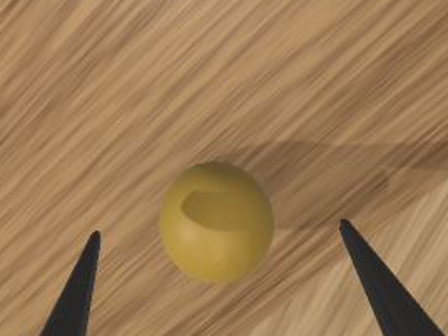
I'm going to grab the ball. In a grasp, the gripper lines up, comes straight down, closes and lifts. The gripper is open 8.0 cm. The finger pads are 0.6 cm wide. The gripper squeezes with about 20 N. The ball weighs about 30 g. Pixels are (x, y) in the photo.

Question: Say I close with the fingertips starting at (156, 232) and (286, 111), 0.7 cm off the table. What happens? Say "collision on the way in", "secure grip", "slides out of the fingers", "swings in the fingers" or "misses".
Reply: secure grip
